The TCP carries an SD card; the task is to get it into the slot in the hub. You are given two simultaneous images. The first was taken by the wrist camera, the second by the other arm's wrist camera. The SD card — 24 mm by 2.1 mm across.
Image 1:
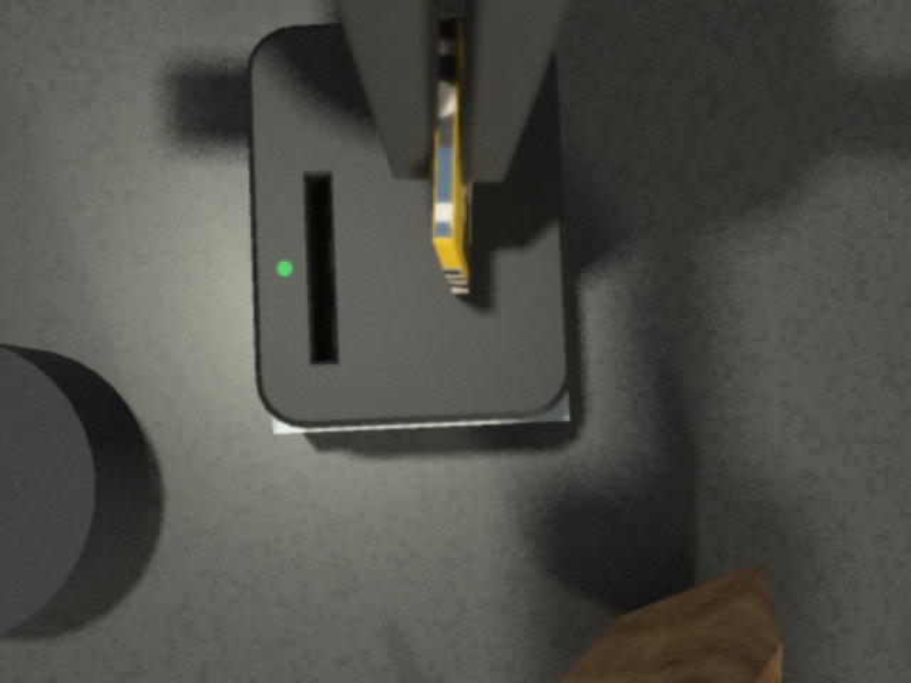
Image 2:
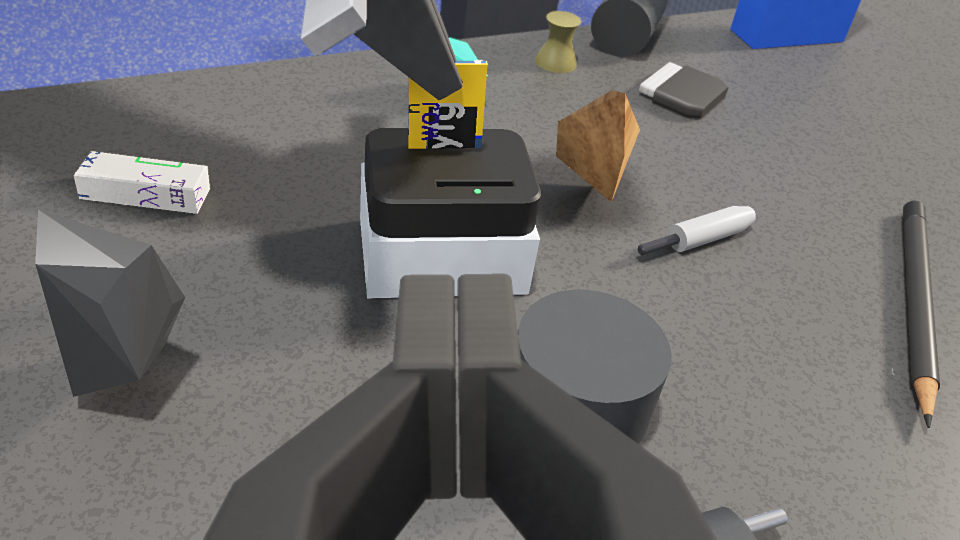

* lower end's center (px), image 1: (463, 203)
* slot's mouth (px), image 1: (321, 267)
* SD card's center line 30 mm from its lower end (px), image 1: (447, 131)
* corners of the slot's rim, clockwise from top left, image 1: (307, 175), (328, 174), (335, 360), (313, 361)
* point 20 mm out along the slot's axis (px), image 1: (297, 243)
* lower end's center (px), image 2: (444, 146)
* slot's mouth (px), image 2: (475, 183)
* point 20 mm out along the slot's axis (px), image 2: (482, 129)
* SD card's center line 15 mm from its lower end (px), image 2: (446, 108)
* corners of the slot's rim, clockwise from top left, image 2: (436, 180), (512, 180), (513, 185), (437, 185)
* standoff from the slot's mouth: 0.9 mm
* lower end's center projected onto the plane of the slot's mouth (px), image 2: (444, 148)
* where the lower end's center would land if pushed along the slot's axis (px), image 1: (463, 205)
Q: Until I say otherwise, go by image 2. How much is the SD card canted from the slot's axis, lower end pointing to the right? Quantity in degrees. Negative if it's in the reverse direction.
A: 2.8
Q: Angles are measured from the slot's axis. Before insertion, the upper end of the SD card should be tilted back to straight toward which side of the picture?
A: Right
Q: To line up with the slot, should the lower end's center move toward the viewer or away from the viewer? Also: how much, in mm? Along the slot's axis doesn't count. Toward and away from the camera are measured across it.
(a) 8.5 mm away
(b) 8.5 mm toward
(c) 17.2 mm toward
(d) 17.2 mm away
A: c
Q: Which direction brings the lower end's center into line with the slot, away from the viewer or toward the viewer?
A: toward
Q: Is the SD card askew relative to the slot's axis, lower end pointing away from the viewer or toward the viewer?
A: away
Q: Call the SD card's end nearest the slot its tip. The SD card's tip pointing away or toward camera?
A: away
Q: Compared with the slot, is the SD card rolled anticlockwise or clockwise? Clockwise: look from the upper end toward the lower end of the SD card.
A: clockwise
